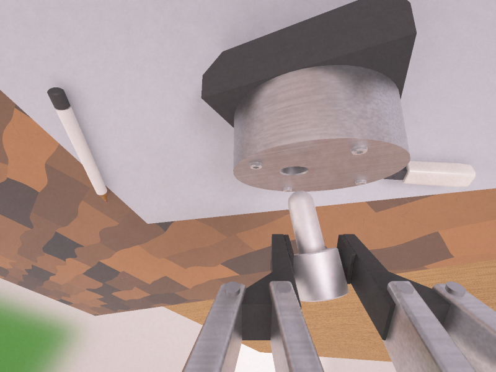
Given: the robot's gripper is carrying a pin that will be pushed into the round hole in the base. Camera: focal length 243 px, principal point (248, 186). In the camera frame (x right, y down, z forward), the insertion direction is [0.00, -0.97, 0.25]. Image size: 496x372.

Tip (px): (297, 191)
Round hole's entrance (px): (293, 171)
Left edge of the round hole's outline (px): (280, 172)
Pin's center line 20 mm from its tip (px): (308, 235)
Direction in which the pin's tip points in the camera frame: [-0.17, -0.95, 0.26]
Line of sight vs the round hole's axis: 73°
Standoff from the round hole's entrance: 11.8 mm
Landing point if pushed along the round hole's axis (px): (296, 166)
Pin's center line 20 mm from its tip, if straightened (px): (300, 236)
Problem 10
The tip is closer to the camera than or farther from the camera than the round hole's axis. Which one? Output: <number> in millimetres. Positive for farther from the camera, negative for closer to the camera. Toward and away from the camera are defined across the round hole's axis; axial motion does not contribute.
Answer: -7.1
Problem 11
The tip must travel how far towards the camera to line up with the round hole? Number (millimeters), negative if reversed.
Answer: -7.1
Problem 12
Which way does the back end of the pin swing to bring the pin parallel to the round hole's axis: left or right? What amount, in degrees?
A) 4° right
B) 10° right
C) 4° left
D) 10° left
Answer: D
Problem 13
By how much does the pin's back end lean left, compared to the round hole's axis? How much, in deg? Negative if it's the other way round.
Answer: -10
